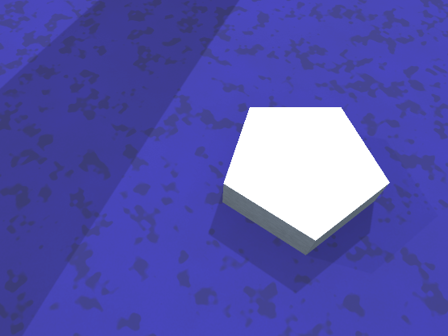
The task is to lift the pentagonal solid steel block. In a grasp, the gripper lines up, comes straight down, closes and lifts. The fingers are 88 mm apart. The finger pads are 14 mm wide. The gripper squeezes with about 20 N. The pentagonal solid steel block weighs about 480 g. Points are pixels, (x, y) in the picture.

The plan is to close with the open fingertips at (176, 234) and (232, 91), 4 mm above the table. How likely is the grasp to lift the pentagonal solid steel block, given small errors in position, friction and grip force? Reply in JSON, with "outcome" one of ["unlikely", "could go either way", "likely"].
{"outcome": "unlikely"}
